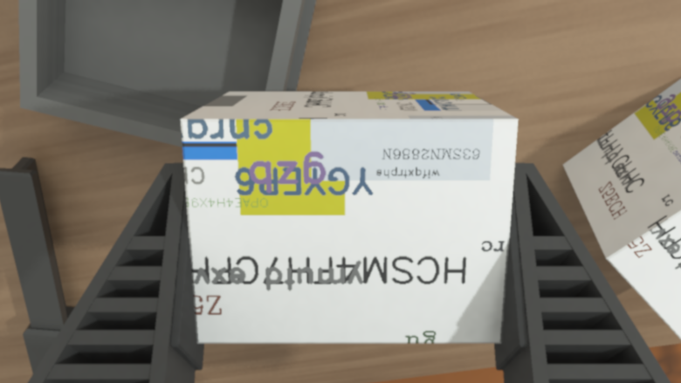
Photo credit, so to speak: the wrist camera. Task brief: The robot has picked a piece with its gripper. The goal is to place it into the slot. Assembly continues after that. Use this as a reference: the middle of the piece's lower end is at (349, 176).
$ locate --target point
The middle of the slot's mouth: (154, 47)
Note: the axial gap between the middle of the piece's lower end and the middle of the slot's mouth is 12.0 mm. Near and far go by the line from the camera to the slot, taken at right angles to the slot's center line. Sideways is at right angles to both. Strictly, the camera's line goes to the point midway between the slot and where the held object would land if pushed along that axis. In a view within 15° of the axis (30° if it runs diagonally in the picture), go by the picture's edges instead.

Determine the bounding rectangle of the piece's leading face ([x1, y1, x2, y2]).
[230, 91, 468, 256]
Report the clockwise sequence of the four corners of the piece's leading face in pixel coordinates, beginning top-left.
(230, 91), (468, 91), (459, 256), (238, 256)
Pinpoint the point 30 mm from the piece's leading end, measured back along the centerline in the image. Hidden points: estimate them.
(349, 220)
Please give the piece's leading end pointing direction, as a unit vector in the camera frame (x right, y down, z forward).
[0.00, -0.31, 0.95]
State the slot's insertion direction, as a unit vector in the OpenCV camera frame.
[0.04, -0.56, 0.83]
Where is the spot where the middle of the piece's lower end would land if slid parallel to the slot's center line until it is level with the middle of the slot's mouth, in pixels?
(351, 147)
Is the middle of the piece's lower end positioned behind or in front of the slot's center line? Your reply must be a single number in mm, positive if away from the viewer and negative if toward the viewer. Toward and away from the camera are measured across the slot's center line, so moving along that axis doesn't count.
2.6
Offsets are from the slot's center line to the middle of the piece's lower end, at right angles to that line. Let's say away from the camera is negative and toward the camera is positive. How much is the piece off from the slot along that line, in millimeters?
-2.6 mm
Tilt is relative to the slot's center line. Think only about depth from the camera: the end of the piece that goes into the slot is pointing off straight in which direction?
Away from the camera
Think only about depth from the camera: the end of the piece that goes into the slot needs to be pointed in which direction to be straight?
Toward the camera
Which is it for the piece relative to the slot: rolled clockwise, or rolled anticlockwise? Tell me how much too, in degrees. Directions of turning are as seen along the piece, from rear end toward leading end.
Anticlockwise, 15°
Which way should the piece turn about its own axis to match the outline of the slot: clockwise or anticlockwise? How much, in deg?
Clockwise, 15°
